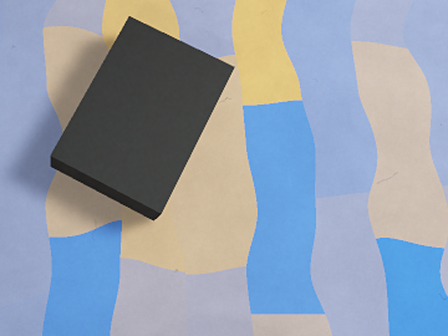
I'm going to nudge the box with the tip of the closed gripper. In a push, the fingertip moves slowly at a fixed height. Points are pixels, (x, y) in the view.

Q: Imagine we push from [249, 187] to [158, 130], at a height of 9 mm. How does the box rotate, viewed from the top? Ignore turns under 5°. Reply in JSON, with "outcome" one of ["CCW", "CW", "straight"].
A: {"outcome": "straight"}

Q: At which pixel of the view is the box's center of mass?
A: [141, 117]

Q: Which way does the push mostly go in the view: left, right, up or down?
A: left
